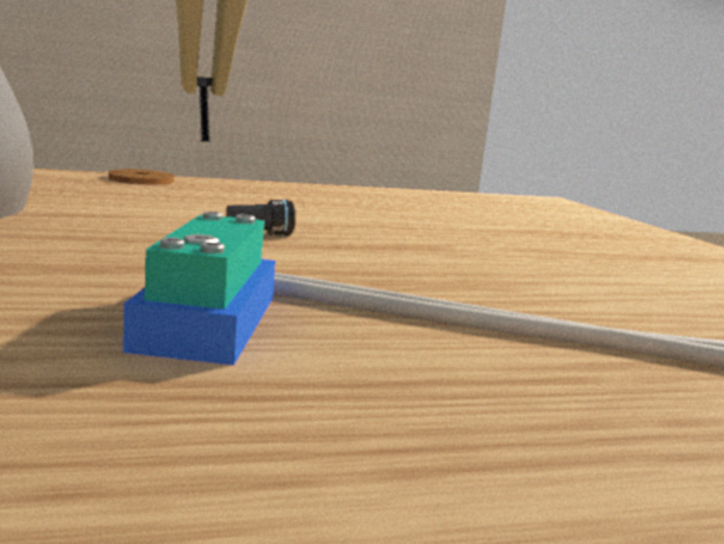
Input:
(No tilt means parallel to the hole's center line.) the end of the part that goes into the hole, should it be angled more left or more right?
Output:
left
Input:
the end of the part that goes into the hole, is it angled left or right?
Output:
right
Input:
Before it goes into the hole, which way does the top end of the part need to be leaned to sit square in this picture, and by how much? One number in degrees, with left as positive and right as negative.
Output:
-5°
